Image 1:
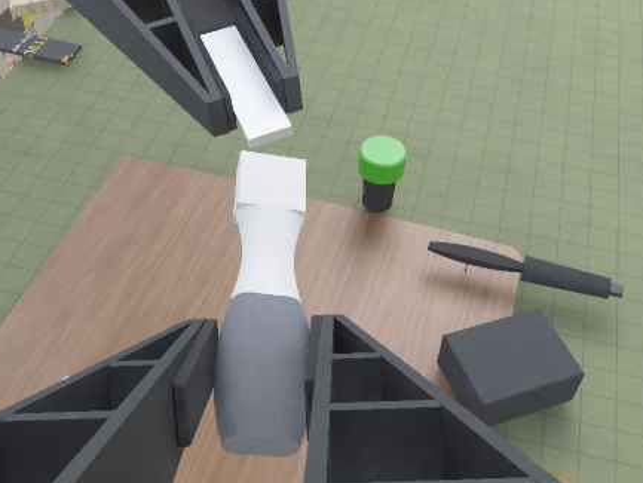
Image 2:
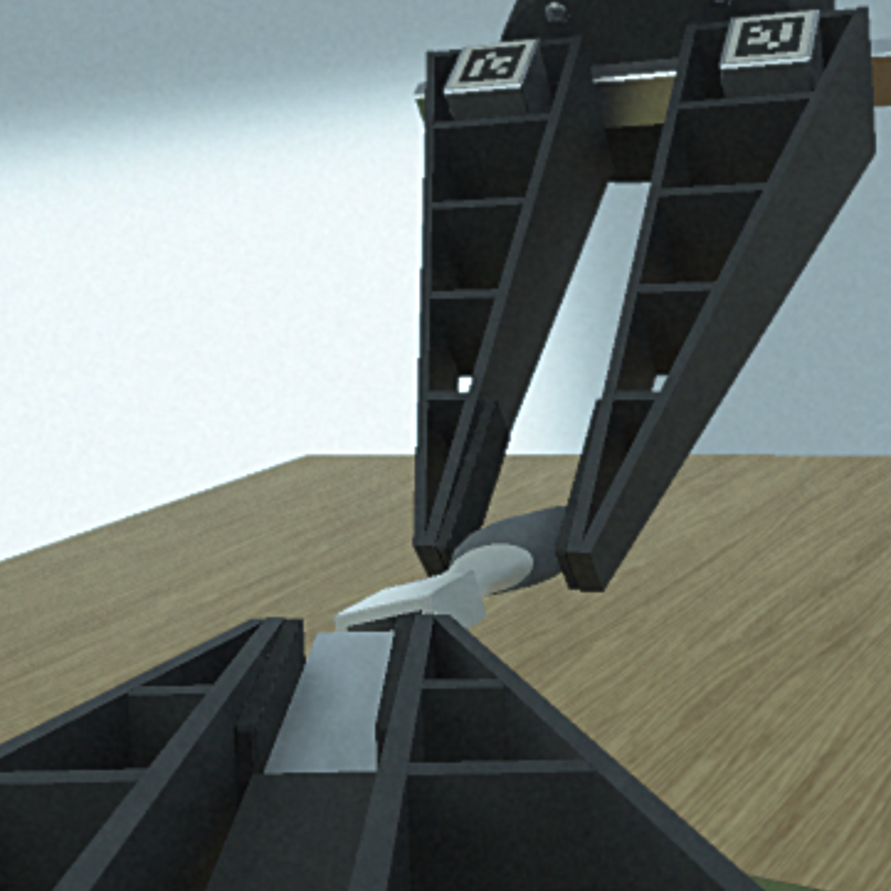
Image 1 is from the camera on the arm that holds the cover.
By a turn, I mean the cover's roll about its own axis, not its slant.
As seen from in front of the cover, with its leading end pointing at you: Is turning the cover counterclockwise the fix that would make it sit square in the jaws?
no

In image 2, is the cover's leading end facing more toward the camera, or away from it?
toward

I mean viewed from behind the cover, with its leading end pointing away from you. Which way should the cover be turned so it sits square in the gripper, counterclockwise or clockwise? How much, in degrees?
counterclockwise, 15 degrees

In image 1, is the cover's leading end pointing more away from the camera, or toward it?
away
